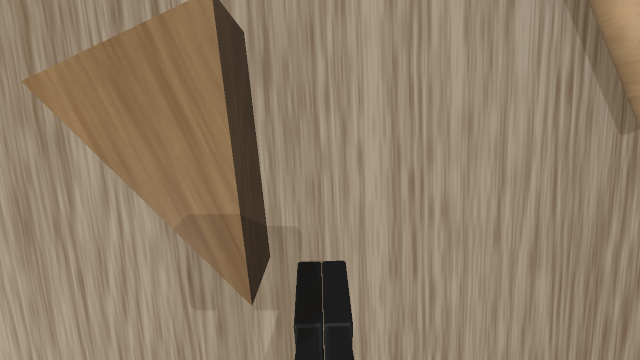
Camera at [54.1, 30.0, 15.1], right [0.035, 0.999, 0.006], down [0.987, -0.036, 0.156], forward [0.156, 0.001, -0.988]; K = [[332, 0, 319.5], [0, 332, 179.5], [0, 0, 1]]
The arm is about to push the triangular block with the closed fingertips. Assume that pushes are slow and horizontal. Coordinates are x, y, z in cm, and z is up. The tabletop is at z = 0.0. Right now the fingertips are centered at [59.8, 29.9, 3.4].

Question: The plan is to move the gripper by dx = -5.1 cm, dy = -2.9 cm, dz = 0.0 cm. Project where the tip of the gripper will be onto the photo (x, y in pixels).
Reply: [235, 147]

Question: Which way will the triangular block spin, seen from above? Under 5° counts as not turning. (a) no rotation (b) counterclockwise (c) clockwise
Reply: a
